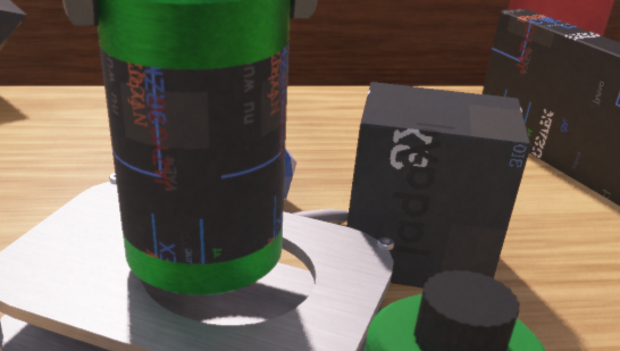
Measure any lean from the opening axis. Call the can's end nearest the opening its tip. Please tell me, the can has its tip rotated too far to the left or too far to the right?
Too far to the right.
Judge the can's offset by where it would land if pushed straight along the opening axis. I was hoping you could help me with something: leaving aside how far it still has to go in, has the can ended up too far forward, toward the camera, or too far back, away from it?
back
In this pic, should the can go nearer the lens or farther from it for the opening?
Nearer
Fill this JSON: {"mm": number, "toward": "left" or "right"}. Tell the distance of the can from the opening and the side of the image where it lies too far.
{"mm": 7.3, "toward": "left"}
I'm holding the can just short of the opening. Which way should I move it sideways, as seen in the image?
Right.
